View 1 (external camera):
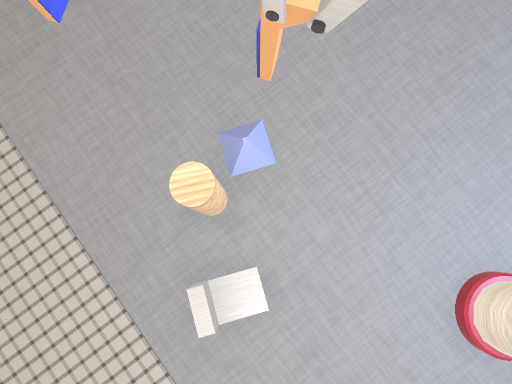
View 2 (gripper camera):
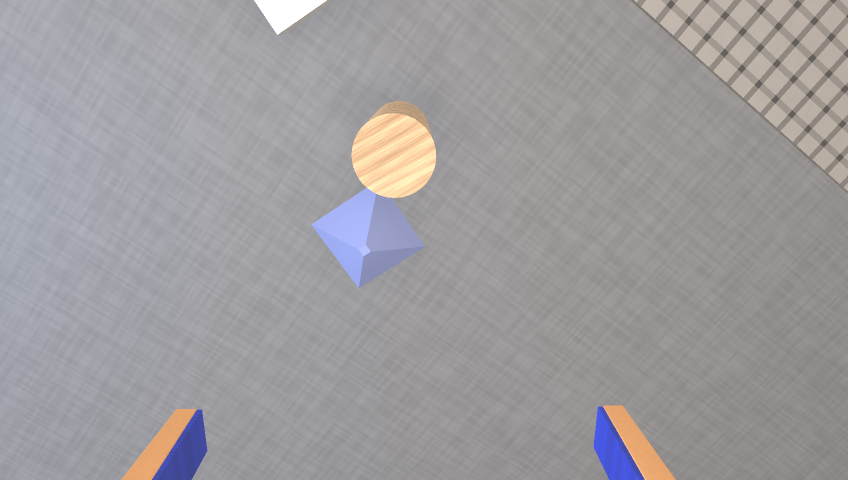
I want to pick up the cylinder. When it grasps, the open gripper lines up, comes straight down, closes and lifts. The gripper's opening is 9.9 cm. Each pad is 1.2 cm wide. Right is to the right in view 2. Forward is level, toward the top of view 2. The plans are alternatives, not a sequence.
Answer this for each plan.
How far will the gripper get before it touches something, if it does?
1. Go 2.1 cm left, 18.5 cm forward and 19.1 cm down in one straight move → All the way
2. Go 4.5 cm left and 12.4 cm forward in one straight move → All the way
